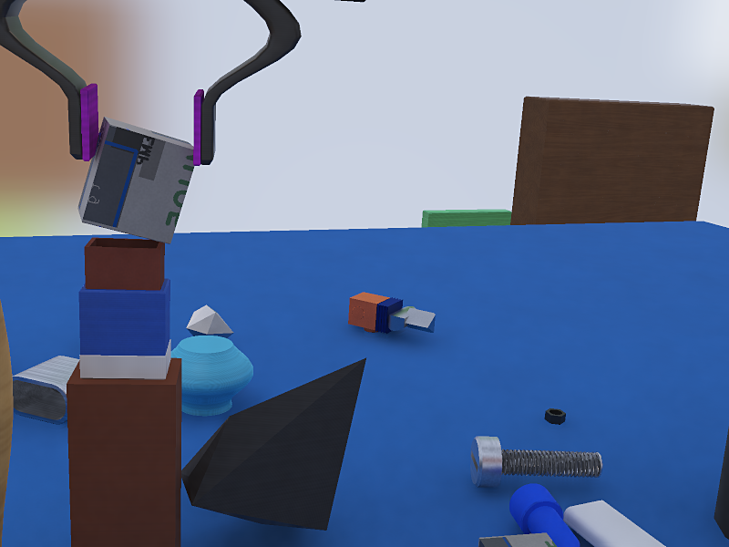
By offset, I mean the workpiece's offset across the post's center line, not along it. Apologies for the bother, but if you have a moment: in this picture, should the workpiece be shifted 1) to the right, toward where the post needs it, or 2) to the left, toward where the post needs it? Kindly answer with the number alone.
1

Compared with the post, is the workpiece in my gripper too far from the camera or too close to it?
It's too close to the camera.

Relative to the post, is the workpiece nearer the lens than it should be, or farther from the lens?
Nearer

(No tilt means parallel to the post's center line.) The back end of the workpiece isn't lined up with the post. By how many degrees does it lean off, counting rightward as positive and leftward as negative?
+16°
